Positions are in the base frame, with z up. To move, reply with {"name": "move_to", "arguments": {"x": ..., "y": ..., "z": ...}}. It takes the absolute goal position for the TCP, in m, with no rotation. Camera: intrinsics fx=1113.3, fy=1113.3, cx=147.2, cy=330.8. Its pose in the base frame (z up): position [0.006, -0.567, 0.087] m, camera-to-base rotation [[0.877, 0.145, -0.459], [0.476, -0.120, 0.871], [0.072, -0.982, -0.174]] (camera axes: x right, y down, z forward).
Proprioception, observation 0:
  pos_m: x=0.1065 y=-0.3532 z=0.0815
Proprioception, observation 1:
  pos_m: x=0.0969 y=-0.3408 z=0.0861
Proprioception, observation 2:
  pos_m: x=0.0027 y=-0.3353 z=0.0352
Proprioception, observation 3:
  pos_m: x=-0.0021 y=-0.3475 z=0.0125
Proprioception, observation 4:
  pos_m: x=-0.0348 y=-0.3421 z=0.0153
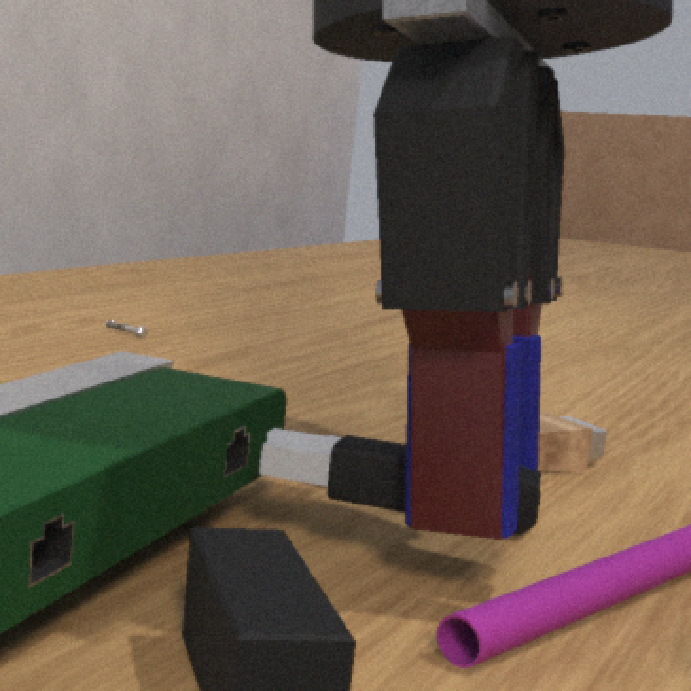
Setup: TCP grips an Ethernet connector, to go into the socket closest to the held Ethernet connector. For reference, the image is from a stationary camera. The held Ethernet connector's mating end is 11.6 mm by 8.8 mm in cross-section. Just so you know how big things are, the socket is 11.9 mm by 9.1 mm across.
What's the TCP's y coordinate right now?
-0.3421

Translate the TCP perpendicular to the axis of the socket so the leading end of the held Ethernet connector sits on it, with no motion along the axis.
{"name": "move_to", "arguments": {"x": -0.0348, "y": -0.3404, "z": 0.0133}}

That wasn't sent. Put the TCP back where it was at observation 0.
{"name": "move_to", "arguments": {"x": 0.1065, "y": -0.3532, "z": 0.0815}}
